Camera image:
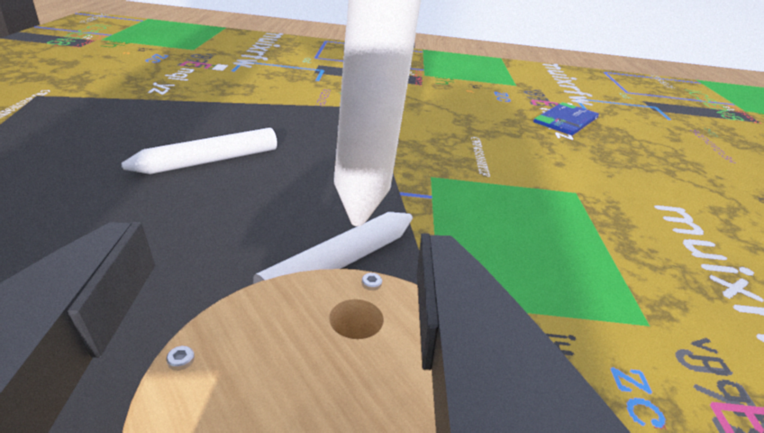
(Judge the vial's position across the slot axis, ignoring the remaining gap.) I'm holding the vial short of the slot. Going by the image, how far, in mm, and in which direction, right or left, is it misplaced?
2 mm, left
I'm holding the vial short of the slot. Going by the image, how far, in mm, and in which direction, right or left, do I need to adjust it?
2 mm, right
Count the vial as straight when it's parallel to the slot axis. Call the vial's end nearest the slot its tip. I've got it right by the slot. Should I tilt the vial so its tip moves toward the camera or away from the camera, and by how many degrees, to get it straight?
Tip toward the camera, 4°
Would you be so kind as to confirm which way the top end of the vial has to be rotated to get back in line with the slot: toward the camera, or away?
Away
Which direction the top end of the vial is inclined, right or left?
It is inclined to the right.
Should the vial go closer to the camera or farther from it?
Closer
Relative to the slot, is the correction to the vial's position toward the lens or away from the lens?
Toward the lens
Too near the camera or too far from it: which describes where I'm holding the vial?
Too far from it.
